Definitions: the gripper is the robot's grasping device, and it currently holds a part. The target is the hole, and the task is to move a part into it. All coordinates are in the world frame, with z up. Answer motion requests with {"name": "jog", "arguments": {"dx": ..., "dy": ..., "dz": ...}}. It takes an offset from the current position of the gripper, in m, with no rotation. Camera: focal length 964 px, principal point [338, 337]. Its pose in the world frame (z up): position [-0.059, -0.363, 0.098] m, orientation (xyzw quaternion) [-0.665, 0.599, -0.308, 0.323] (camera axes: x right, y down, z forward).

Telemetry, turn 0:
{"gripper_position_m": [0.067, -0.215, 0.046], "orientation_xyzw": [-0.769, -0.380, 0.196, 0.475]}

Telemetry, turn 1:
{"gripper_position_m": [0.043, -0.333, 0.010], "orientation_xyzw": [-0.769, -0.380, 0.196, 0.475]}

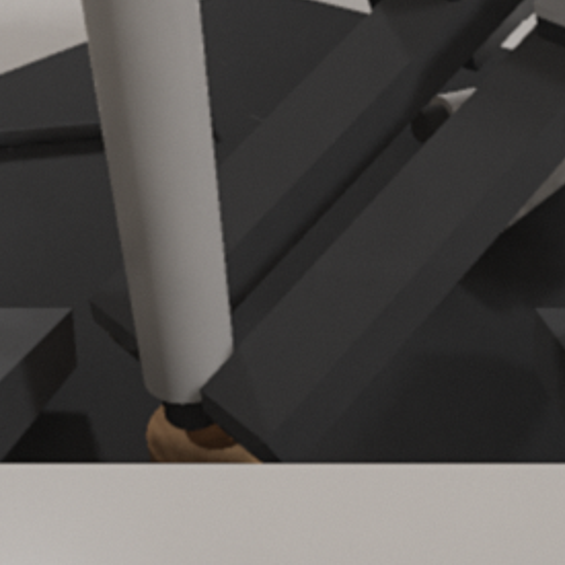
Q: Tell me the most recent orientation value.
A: [-0.769, -0.380, 0.196, 0.475]
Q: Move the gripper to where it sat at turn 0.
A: {"name": "jog", "arguments": {"dx": 0.024, "dy": 0.118, "dz": 0.036}}
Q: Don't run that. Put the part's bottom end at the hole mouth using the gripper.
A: {"name": "jog", "arguments": {"dx": 0.003, "dy": -0.003, "dz": -0.006}}
